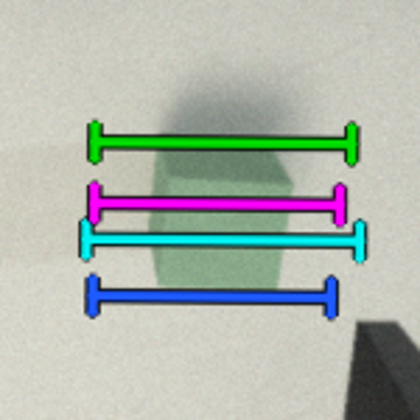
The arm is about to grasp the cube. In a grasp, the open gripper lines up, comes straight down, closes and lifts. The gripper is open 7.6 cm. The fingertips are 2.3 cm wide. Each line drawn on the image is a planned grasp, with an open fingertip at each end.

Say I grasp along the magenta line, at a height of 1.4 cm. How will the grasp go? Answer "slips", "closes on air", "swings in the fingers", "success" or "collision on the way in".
success
